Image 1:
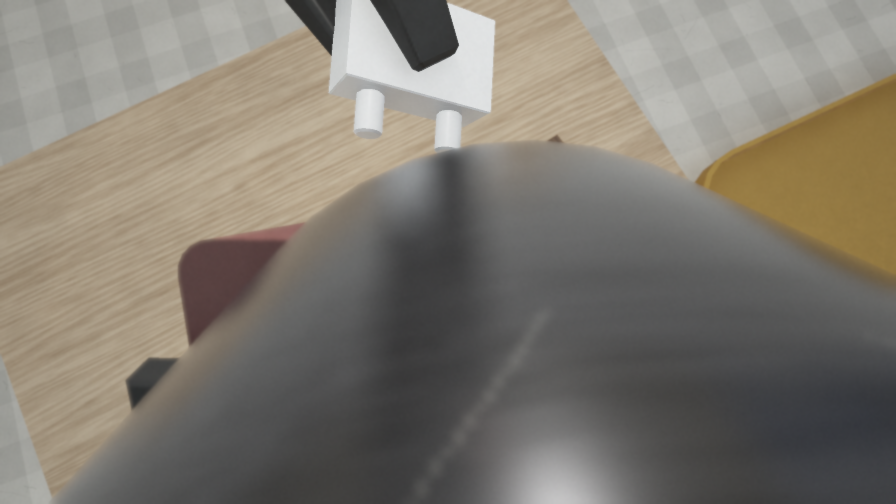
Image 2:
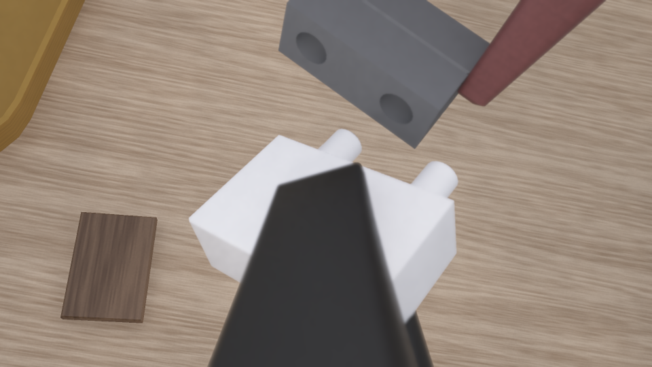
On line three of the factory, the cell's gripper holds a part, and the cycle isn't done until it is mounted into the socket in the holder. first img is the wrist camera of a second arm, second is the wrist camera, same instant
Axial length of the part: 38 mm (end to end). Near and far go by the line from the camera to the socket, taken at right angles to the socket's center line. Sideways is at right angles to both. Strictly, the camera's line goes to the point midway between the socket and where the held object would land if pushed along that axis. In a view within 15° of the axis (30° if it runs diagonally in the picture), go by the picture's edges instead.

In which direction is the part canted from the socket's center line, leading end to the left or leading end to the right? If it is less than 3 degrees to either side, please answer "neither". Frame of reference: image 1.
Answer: neither
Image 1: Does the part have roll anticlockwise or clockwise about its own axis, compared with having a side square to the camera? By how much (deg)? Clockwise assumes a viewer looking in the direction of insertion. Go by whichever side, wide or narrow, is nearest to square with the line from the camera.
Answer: Anticlockwise, 23.9 degrees
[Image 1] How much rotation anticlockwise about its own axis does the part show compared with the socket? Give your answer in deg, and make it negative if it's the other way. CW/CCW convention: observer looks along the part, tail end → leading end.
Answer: 28.4
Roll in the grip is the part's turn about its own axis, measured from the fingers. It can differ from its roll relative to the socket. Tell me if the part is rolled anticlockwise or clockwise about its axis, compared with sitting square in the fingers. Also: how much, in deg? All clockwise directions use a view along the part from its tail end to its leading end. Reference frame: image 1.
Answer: Clockwise, 9.2 degrees
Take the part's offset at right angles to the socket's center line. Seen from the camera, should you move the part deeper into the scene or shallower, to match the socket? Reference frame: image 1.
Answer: Shallower
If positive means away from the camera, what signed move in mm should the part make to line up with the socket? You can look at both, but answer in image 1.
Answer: -1.0 mm
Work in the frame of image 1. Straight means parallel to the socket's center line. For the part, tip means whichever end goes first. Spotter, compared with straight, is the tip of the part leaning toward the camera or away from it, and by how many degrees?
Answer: Away from the camera, 3.3°
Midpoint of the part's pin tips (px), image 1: (409, 144)
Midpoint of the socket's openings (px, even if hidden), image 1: (475, 178)
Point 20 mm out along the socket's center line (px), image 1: (475, 105)
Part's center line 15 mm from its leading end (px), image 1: (412, 89)
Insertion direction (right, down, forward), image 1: [-0.01, 0.99, -0.17]
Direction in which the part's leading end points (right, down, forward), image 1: [-0.05, 0.99, -0.11]
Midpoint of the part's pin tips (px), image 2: (394, 156)
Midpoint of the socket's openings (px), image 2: (353, 78)
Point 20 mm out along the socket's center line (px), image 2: (297, 137)
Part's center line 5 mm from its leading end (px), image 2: (381, 171)
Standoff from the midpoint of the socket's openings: 0.0093 m
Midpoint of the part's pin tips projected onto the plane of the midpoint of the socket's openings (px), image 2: (417, 127)
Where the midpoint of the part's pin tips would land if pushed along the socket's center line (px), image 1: (408, 178)
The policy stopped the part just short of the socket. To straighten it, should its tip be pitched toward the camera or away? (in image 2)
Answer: Its tip should be pitched toward the camera.
